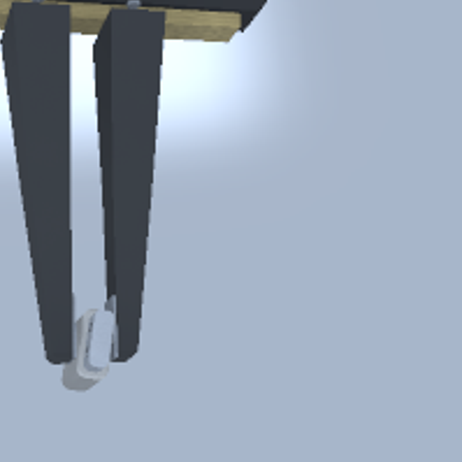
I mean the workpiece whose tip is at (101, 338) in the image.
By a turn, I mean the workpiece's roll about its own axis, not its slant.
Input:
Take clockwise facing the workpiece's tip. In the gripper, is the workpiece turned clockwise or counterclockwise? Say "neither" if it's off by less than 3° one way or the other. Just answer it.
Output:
Clockwise
